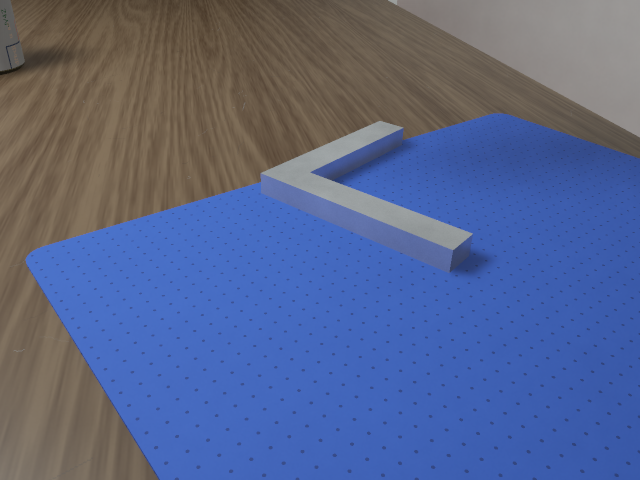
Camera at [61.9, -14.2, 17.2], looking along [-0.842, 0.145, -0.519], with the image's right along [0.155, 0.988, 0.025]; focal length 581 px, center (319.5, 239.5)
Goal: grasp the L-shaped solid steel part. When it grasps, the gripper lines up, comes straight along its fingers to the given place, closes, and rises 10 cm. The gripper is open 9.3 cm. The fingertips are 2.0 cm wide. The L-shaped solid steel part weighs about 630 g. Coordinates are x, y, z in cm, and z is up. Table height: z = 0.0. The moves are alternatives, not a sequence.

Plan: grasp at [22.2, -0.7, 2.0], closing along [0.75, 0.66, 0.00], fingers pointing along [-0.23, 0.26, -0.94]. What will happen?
The fingers miss it, and close on air.

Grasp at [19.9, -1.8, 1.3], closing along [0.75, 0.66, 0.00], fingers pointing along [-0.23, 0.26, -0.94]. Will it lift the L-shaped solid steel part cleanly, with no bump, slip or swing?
No.

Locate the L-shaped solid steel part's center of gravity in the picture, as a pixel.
[352, 182]
